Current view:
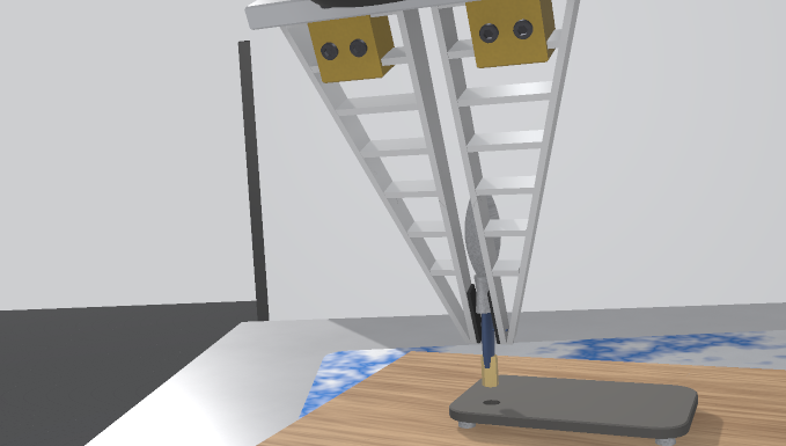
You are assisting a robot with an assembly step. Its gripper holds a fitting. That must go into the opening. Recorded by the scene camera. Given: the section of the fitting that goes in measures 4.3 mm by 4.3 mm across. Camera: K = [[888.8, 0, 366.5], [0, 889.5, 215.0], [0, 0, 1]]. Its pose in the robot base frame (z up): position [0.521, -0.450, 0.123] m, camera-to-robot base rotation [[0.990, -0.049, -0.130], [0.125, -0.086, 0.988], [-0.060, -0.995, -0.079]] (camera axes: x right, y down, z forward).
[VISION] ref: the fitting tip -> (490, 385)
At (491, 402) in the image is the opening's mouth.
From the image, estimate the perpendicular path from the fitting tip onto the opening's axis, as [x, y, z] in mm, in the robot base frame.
[0.1, 0.2, 0.0]

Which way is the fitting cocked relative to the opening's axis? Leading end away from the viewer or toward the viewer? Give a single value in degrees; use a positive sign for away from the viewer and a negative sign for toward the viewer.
0

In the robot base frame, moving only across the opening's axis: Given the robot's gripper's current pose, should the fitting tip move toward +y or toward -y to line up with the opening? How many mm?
0.2 mm +y

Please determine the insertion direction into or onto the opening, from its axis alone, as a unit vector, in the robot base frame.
[0.00, 0.00, -1.00]

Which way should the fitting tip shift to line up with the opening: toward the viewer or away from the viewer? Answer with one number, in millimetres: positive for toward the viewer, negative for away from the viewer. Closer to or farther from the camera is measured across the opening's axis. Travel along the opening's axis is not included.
-0.2

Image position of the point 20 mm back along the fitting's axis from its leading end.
(487, 315)

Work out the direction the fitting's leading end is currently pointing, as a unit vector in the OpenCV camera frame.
[0.06, 1.00, 0.08]

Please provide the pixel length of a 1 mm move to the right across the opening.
3.5

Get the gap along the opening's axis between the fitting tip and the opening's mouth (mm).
5.1

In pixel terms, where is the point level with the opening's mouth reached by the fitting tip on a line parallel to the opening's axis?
(491, 402)

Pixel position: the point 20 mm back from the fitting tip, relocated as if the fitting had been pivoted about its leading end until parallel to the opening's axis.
(487, 315)
